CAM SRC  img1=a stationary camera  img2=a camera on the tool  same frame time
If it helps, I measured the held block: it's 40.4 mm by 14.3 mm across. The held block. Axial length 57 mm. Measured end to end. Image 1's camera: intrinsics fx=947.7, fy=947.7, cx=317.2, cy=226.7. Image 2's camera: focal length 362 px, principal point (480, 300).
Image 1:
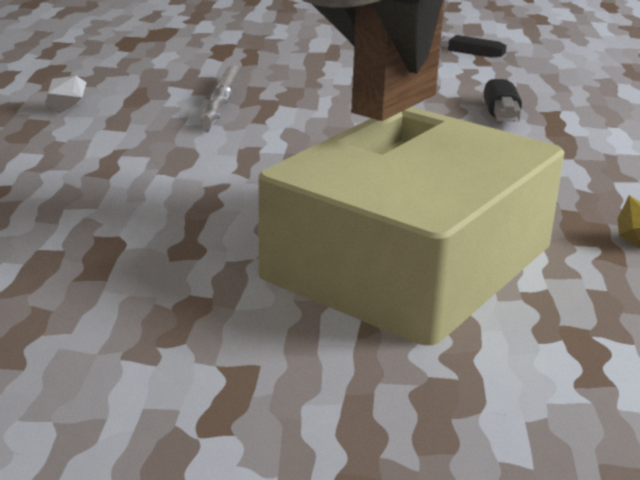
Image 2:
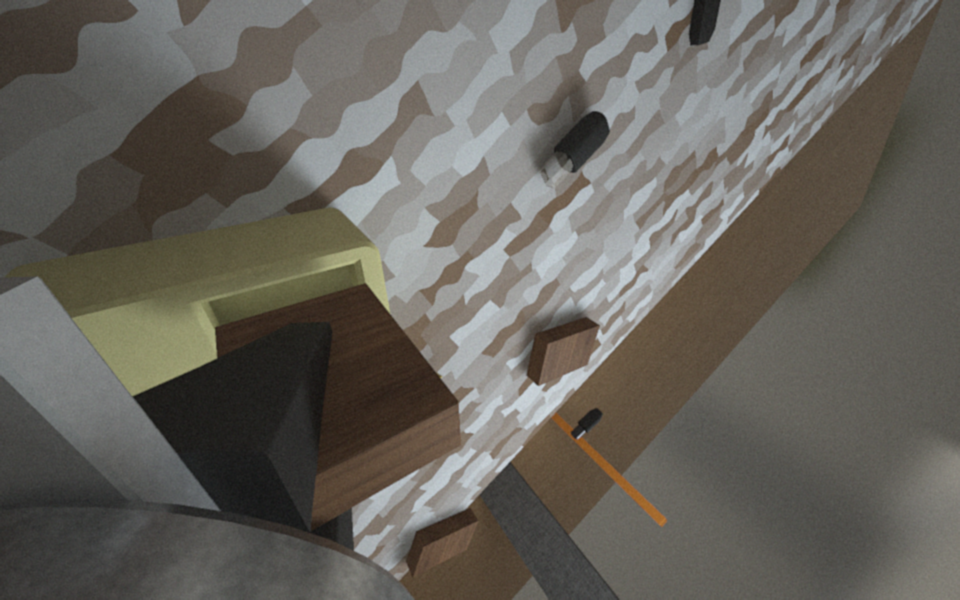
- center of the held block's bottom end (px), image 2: (303, 322)
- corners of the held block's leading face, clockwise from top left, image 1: (351, 113), (406, 87), (435, 95), (382, 121)
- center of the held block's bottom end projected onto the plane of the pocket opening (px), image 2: (296, 305)
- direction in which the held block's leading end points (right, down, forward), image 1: [-0.03, 0.89, 0.45]
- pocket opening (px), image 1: (392, 130)
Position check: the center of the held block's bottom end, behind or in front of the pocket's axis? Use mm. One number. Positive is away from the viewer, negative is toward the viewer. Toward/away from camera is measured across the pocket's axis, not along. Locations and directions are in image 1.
1
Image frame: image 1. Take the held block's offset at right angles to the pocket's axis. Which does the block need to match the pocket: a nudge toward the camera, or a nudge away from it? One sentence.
It needs a nudge toward the camera.
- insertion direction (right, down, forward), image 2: [-0.55, -0.45, 0.70]
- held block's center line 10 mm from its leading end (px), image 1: (396, 79)
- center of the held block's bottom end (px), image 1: (394, 103)
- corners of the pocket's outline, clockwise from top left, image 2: (200, 306), (355, 265), (365, 308), (225, 353)
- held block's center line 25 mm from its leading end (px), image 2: (324, 372)
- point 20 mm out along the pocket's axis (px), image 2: (306, 341)
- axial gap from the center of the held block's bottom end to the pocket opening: 11 mm
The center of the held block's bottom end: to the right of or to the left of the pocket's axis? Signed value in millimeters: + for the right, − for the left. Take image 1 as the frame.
0
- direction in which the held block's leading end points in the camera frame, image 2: [-0.55, -0.45, 0.70]
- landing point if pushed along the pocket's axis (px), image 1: (392, 129)
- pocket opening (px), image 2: (293, 307)
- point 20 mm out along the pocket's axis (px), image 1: (395, 83)
